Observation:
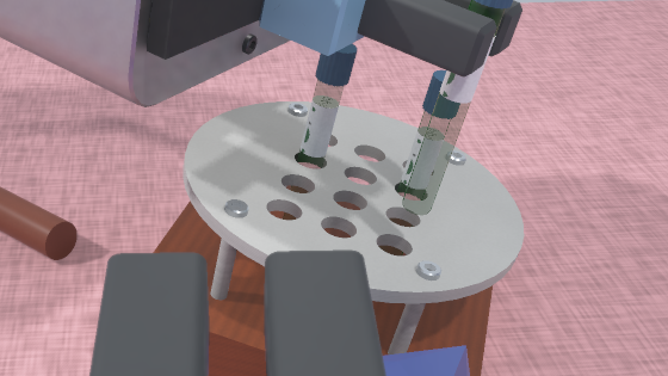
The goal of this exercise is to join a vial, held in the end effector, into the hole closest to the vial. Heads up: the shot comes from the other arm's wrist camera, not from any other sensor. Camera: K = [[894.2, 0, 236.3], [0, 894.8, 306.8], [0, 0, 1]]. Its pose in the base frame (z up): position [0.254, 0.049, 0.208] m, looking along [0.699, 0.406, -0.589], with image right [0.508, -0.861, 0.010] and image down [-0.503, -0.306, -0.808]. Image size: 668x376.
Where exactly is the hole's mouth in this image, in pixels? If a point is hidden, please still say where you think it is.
(394, 244)

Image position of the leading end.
(415, 207)

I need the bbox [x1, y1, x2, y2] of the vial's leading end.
[402, 200, 428, 215]

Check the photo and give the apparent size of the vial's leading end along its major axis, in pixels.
27

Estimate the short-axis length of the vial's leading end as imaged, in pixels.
13

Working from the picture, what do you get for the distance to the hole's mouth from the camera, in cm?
25.3 cm

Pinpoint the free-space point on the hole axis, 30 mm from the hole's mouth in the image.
(427, 150)

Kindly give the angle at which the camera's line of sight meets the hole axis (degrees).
58

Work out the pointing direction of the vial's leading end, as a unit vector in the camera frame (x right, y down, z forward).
[-0.17, 0.77, 0.62]

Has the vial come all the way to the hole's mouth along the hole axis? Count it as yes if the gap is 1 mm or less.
No

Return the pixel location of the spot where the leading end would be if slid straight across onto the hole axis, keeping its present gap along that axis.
(407, 206)

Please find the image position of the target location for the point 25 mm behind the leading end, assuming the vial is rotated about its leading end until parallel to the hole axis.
(445, 124)

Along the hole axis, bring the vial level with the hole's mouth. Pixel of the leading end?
(402, 245)

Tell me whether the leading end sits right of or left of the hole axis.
Right

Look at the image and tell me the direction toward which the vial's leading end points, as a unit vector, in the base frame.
[-0.04, 0.17, -0.99]

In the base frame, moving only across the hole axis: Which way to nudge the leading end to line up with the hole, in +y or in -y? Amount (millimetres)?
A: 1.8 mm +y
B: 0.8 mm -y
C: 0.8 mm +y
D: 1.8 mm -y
A

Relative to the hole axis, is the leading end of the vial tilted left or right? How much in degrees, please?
0 deg

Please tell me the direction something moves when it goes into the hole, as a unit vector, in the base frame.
[-0.04, 0.17, -0.99]

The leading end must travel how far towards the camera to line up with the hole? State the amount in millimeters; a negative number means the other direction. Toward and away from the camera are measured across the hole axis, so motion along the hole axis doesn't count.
0.9

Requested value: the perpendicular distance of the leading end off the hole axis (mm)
2.3
